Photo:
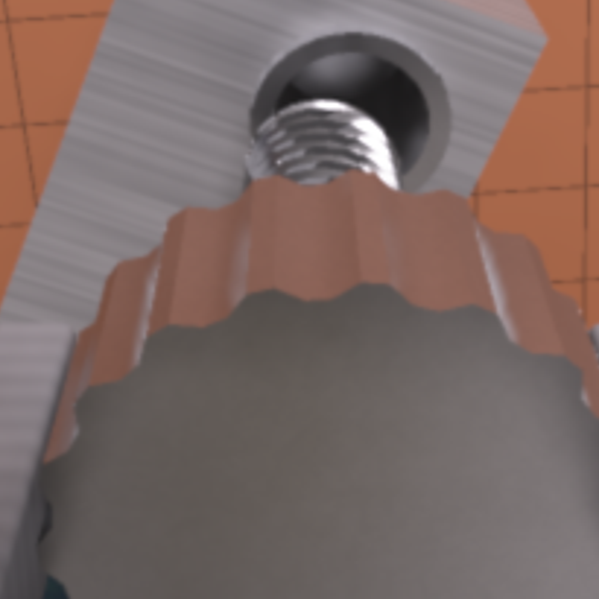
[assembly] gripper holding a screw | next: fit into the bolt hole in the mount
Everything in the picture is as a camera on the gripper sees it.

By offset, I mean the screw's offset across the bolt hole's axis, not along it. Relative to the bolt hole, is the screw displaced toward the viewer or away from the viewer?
Away from the viewer
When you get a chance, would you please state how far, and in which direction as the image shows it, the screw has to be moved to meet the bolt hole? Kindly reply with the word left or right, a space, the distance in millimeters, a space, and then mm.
right 4.4 mm
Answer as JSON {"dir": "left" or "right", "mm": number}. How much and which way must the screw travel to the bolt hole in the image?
{"dir": "right", "mm": 4.4}
